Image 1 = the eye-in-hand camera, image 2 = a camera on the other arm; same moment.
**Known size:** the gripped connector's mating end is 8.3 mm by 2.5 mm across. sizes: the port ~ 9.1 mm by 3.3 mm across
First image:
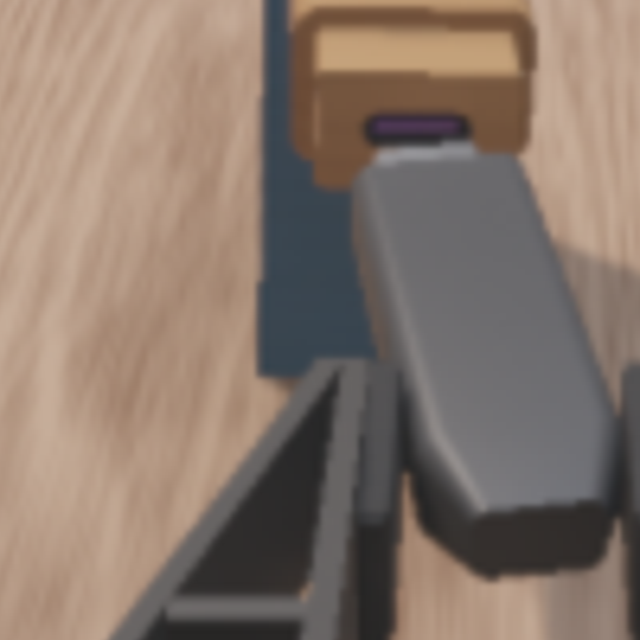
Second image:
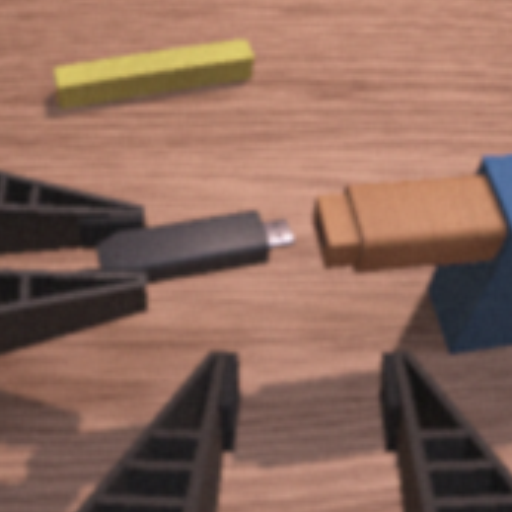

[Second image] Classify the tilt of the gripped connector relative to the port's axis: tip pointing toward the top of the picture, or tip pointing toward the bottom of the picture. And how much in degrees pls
4° up
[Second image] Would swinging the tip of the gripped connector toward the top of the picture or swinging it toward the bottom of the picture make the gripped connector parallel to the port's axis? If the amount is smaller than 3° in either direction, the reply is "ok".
down
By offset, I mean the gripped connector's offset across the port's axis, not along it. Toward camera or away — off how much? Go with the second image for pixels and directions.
1.5 mm toward the camera.
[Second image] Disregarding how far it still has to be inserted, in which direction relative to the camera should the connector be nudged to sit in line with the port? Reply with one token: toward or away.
away
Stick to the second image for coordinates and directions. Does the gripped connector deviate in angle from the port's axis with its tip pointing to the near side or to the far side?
far side
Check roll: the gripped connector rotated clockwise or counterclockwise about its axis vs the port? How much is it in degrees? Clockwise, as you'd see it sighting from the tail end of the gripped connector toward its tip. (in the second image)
3° counterclockwise
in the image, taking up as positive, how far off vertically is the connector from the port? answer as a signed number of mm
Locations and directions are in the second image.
+0.8 mm
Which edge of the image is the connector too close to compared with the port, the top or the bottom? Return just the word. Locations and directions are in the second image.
top
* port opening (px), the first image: (417, 130)
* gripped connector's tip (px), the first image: (425, 159)
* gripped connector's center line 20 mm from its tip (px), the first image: (465, 294)
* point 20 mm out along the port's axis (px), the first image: (429, 256)
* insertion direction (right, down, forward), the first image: [-0.08, -0.41, 0.91]
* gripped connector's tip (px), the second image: (290, 231)
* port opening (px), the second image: (320, 232)
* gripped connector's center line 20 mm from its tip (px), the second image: (211, 244)
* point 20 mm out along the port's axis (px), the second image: (242, 239)
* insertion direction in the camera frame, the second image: [0.97, -0.09, 0.23]
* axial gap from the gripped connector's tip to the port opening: 8.2 mm
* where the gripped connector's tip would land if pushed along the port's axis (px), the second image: (321, 228)
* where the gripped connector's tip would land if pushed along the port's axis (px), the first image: (420, 111)
